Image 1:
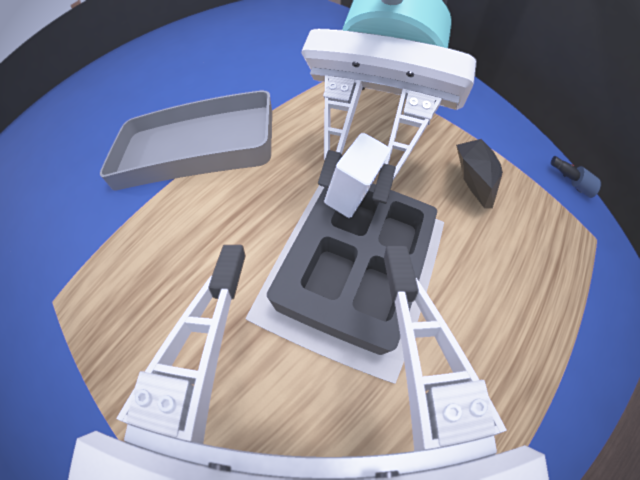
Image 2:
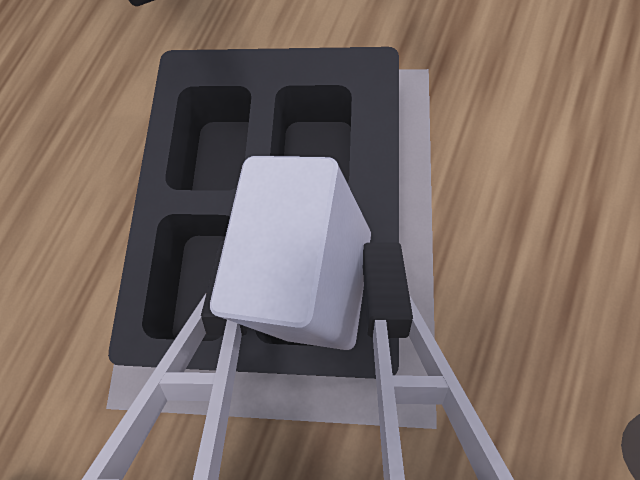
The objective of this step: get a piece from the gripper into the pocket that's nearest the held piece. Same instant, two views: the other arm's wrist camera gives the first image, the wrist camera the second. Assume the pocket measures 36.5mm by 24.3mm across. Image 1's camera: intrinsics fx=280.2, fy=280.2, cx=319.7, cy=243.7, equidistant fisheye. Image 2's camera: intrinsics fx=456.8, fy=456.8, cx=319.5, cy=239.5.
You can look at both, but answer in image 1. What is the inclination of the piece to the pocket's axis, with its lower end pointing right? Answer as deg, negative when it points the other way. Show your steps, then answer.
Lower end at (348, 193)
30 mm back along its center line: (361, 165)
If it were straight, that would be at (352, 160)
The difference has a component of 9.6 px right
At about 1.83 px/mm, that's 9.6 / 1.83 = 5.2 mm
Its tail end leans asin(5.2 / 30) = 10° that way, so its lower end points left
=> -10
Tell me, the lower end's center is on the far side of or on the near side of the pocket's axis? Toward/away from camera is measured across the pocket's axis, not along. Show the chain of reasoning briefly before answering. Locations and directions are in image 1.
Image 1: lower end at (348, 193), pocket at (356, 209)
Image 2: lower end at (326, 283), pocket at (302, 278)
Let g be the gap along the axis, d the offset away from image 1's camera, and s the offset to the right in image 1
s ≈ -6.8 mm
In image 1 it looks 9.2 mm out along the axis: 0.57 g + 0.82 d + 0.03 s = 9.2
In image 2 it looks -4.3 mm out along the axis: 0.24 g - 0.91 d + 0.32 s = -4.3
Solving: g = 9.5 mm, d = 4.8 mm
=> Far side
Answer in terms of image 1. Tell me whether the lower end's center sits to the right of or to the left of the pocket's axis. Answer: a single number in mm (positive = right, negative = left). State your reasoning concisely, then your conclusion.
Lower end at (348, 193), pocket at (356, 209)
Gap along the axis ≈ 9.5 mm
Pushed straight in, it lands at (347, 201)
Its miss has a component of 10.4 px left
Scale that way ≈ 1.52 px/mm
Offset = 10.4 / 1.52 = 6.8 mm
=> -6.8
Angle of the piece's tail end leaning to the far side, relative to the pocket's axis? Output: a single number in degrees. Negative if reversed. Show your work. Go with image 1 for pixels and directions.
Lower end at (348, 193)
30 mm back along its center line: (361, 165)
If it were straight, that would be at (352, 160)
The difference has a component of 2.9 px to the near side
At about 1.29 px/mm, that's 2.9 / 1.29 = 2.2 mm
Its tail end leans asin(2.2 / 30) = 4° that way, so its lower end points to the far side
=> -4
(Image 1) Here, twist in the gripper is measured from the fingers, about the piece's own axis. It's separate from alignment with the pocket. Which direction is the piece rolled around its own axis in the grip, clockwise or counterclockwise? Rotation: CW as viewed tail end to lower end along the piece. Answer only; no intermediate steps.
Clockwise
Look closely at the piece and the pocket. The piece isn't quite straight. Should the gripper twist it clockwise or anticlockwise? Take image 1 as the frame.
anticlockwise
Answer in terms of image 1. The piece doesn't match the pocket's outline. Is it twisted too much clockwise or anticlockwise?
clockwise
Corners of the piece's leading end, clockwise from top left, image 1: (347, 170), (370, 184), (349, 217), (324, 202)
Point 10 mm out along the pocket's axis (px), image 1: (358, 200)
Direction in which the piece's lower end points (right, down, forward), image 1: [-0.15, 0.35, 0.92]
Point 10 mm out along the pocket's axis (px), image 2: (297, 269)
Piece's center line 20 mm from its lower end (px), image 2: (303, 261)
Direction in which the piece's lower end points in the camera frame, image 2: [0.27, 0.32, 0.91]
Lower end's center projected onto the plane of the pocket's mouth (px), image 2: (329, 290)
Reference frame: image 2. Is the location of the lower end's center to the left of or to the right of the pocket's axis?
Right
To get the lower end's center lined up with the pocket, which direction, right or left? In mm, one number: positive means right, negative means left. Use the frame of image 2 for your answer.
-7.6
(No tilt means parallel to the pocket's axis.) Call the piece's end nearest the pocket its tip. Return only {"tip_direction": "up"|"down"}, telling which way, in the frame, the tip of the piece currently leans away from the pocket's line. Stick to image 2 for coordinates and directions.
{"tip_direction": "down"}
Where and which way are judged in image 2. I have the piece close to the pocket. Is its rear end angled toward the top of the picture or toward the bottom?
Top
